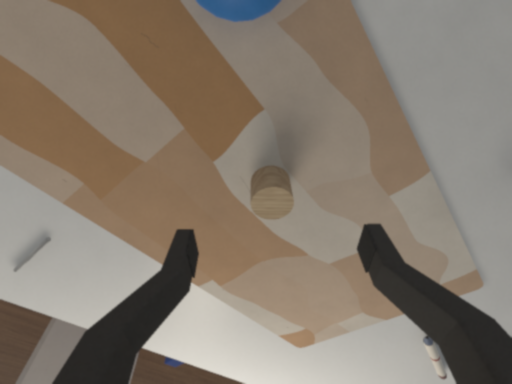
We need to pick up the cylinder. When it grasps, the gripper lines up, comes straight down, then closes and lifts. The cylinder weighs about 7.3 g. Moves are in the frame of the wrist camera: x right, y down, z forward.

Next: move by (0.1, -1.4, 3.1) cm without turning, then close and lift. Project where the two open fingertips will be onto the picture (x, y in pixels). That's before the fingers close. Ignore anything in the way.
(209, 208) and (342, 204)

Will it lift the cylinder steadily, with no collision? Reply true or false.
false
